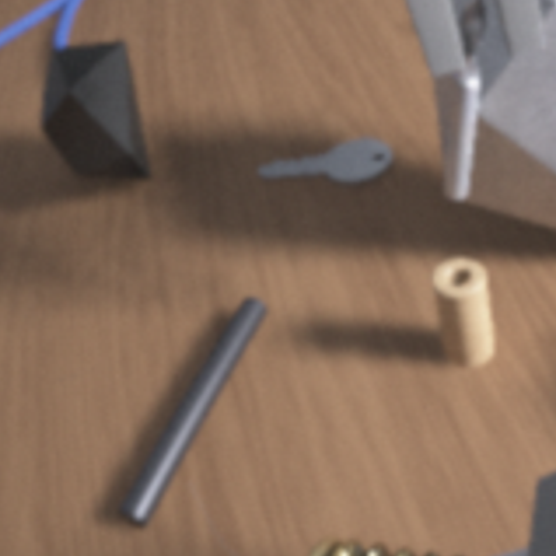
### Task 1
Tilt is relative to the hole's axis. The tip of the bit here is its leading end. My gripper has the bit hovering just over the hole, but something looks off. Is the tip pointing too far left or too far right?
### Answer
Too far left.

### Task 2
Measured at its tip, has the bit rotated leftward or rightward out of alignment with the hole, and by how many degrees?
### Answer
Leftward, 10.1°

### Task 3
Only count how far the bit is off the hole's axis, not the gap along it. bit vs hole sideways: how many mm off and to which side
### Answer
1.7 mm, right

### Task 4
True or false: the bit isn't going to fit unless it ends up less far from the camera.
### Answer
True
